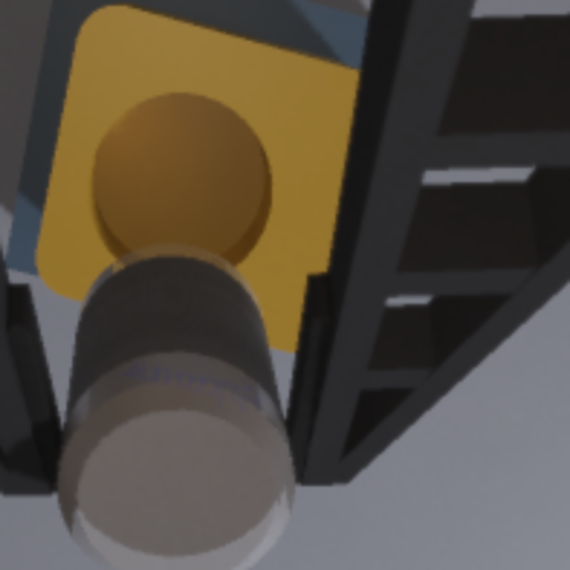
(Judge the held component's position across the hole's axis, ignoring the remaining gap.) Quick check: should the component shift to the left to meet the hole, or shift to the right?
It should shift to the right.
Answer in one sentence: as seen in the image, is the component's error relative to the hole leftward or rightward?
Its error is leftward.
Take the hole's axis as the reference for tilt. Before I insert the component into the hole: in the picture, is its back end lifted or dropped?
Dropped
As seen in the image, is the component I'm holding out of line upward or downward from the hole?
downward
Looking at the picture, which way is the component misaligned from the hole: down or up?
Down
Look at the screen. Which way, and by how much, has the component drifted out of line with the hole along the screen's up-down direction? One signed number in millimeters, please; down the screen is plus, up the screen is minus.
+12.1 mm
